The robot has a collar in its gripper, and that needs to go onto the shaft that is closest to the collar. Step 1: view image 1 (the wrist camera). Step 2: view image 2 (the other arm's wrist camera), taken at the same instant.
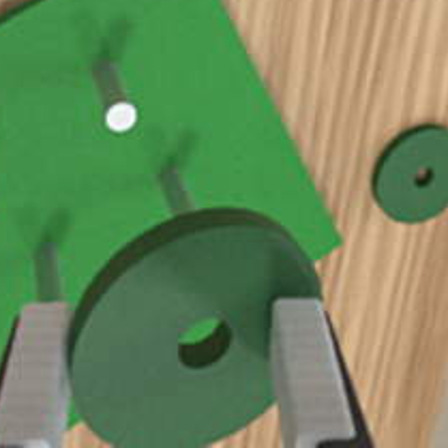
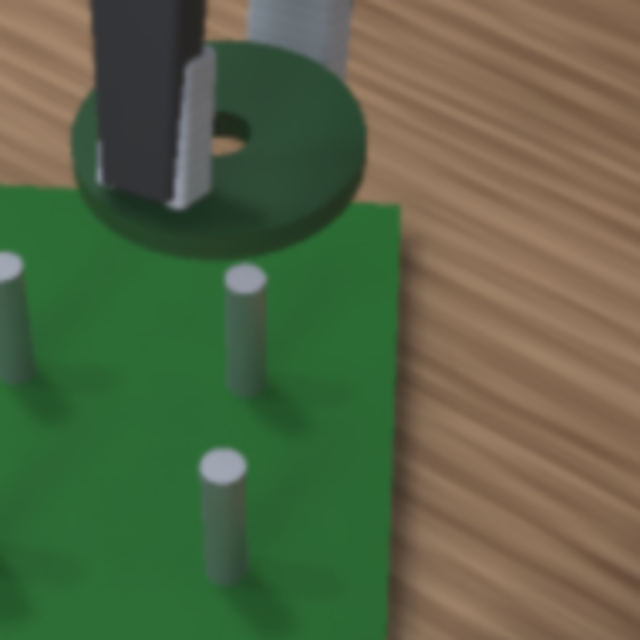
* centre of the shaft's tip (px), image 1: (121, 117)
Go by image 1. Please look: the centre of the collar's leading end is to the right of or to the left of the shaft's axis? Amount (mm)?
0.3 mm left
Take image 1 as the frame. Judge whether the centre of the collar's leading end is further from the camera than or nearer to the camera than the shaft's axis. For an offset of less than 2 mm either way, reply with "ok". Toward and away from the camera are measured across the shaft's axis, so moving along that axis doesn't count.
ok
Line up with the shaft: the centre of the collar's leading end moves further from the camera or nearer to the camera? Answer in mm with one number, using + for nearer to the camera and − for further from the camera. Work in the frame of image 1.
-0.9
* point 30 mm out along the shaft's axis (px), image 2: (219, 342)
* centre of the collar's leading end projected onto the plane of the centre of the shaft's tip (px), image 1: (119, 115)
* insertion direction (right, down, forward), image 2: [-0.02, 0.69, 0.72]
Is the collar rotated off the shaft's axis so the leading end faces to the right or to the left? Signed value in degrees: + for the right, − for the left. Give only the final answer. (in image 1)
-2
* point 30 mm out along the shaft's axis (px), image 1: (146, 185)
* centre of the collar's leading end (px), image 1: (195, 319)
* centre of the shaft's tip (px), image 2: (223, 466)
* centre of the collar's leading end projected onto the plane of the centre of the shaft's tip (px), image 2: (228, 465)
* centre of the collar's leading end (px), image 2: (220, 158)
